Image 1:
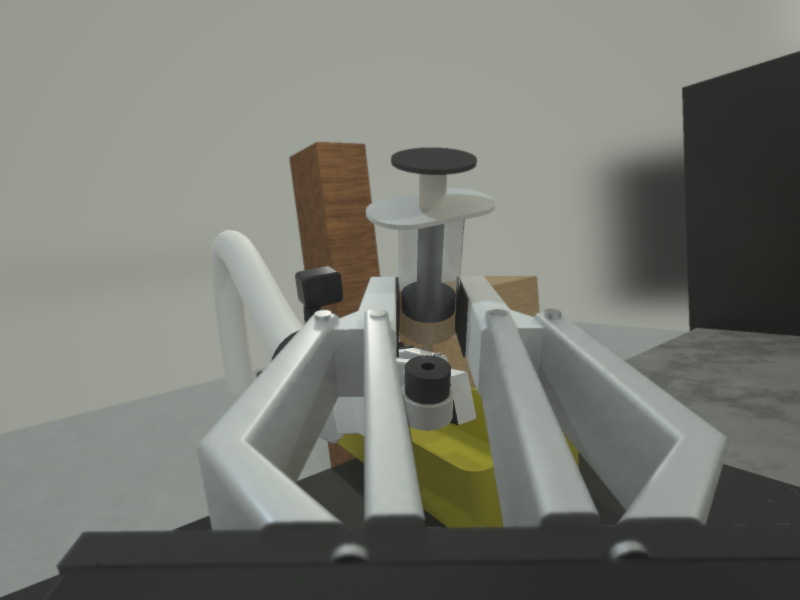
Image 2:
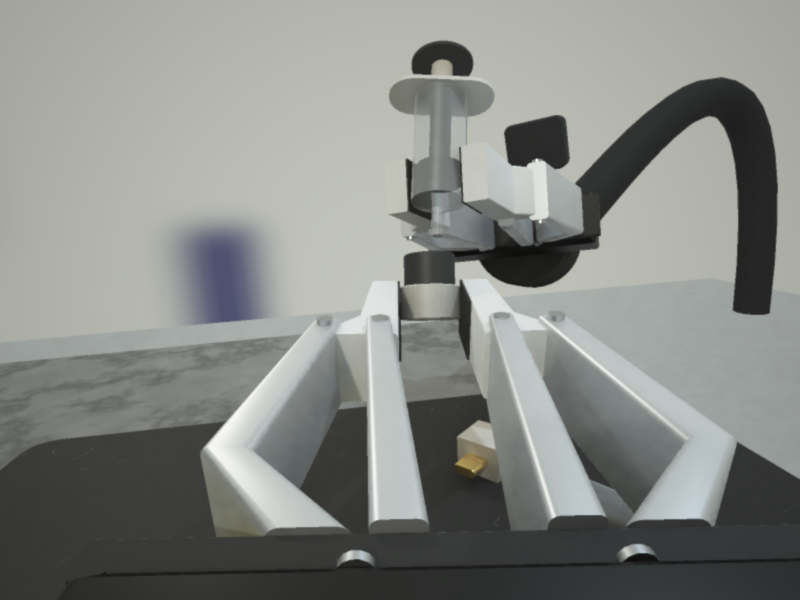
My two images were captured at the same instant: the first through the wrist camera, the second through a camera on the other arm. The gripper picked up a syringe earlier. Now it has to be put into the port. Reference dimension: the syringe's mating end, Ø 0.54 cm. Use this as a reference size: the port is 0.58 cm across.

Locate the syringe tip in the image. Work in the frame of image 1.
(426, 356)
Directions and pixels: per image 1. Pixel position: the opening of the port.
(427, 366)
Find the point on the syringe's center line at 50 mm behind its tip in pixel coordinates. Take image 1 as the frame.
(430, 238)
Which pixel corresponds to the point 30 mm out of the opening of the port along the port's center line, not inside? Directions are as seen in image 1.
(429, 299)
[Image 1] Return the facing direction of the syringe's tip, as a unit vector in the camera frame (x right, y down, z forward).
[0.00, 0.85, 0.52]
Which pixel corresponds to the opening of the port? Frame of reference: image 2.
(428, 255)
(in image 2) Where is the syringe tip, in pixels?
(437, 235)
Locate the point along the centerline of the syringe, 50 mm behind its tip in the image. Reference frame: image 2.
(440, 120)
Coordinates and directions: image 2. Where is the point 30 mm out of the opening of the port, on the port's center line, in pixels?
(426, 177)
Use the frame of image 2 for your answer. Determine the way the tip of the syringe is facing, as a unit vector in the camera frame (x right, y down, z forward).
[-0.04, 0.98, -0.21]
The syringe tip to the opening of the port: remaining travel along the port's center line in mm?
8 mm
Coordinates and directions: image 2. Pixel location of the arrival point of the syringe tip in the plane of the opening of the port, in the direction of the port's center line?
(438, 257)
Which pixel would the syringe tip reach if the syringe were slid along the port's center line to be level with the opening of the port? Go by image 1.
(425, 374)
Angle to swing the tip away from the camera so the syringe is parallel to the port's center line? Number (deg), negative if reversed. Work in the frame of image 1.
-8
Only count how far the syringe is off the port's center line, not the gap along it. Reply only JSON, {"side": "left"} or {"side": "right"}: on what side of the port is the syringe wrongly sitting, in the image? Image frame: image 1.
{"side": "left"}
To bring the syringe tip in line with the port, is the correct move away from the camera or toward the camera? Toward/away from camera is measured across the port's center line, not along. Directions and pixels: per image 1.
away
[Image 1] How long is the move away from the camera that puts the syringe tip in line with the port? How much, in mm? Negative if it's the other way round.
6
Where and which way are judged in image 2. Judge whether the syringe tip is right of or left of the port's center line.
right
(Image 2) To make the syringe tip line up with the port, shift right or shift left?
left
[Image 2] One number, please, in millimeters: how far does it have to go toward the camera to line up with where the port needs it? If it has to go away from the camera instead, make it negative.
+5 mm
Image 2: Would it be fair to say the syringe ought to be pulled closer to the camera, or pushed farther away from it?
pulled
